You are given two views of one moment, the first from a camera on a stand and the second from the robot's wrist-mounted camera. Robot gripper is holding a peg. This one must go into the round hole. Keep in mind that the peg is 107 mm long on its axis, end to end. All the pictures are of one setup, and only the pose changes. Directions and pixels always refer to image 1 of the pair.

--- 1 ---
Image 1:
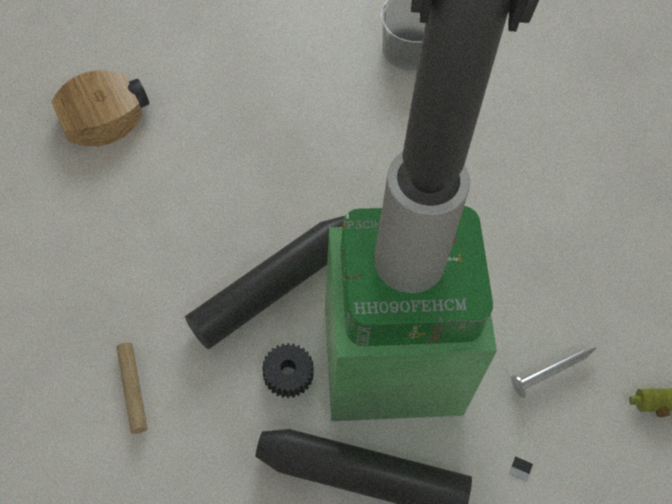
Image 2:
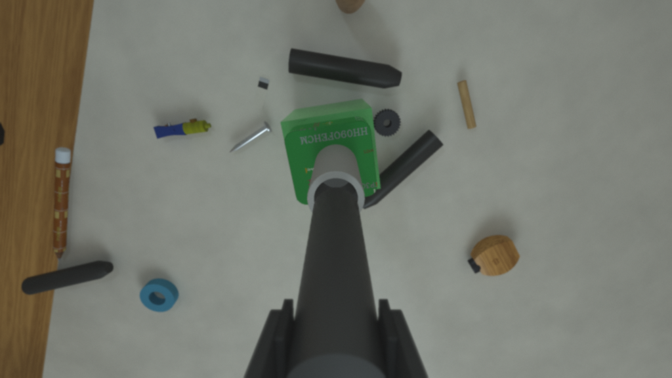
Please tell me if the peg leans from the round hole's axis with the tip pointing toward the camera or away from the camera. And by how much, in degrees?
0°
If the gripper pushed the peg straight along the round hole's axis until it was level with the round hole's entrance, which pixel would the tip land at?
(428, 179)
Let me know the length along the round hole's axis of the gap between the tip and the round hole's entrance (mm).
0.7 mm

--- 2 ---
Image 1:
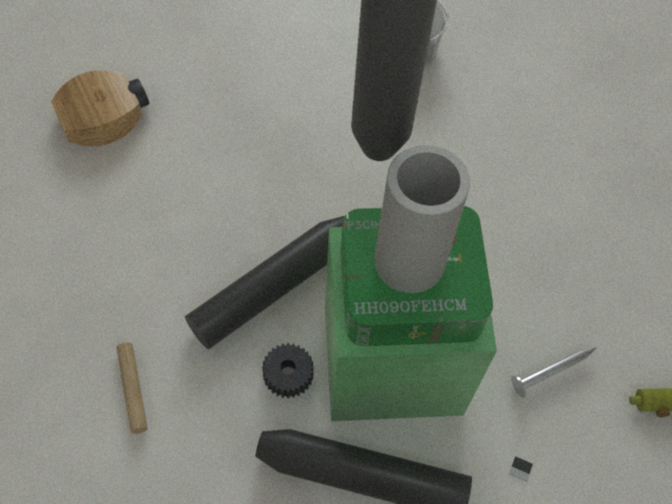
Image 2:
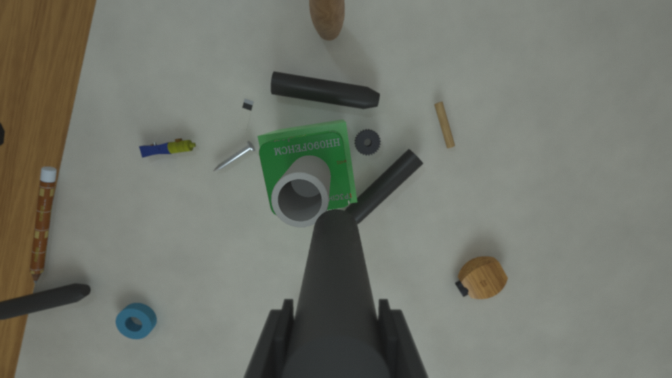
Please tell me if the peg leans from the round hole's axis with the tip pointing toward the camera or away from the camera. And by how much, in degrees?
away, 2°
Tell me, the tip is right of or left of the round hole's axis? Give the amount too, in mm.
left, 20.3 mm
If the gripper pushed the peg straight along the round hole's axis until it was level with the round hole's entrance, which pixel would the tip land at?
(379, 146)
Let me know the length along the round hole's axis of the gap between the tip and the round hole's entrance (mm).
0.4 mm
